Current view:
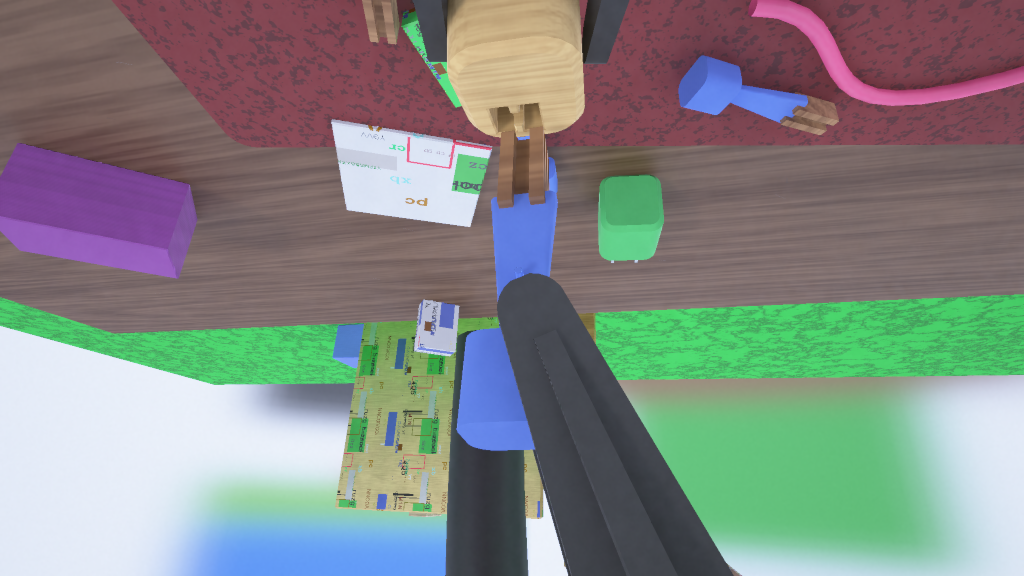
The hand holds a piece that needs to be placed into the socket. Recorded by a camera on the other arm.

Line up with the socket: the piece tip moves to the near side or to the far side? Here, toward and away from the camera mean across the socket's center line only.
near side
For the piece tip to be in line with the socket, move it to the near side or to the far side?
near side
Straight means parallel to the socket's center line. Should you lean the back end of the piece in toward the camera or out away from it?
away
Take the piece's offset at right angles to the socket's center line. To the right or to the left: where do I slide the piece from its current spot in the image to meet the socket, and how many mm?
To the left, 1.6 mm
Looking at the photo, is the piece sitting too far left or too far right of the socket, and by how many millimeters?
Too far right, 1.6 mm
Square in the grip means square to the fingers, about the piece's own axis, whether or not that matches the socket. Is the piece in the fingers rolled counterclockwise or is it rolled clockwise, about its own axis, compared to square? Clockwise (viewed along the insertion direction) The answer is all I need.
counterclockwise
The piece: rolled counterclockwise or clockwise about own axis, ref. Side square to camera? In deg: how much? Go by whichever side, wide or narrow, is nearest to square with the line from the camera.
counterclockwise, 11°
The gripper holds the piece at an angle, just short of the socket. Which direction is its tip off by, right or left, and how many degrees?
Right, 2 degrees
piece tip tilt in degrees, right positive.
2
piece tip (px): (525, 145)
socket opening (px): (516, 119)
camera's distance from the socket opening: 10.6 cm
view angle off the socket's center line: 60°
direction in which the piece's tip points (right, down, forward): [0.03, -0.83, 0.55]
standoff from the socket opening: 3.9 mm
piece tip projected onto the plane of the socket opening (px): (525, 127)
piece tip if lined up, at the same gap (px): (517, 137)
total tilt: 23°
